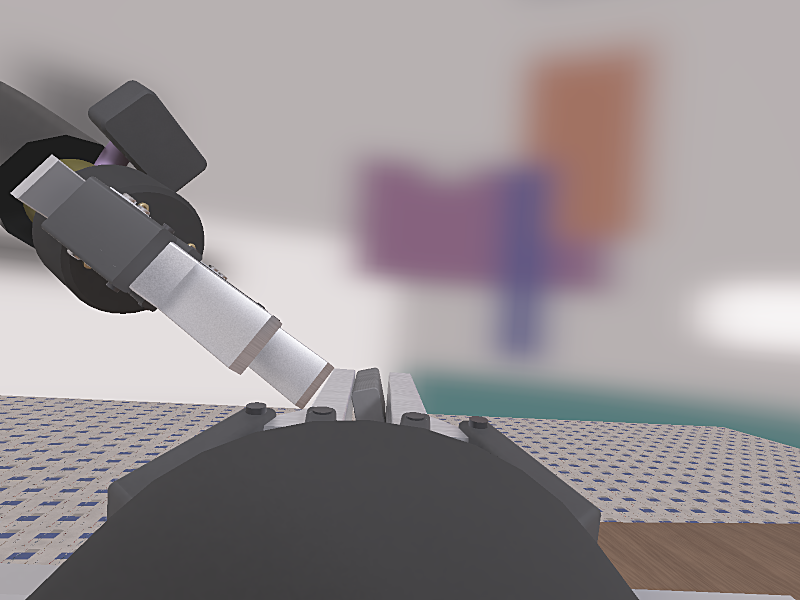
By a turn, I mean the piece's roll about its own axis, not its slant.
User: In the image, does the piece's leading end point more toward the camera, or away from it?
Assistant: Away

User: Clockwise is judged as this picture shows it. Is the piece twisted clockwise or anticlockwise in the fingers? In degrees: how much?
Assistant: 15 degrees anticlockwise
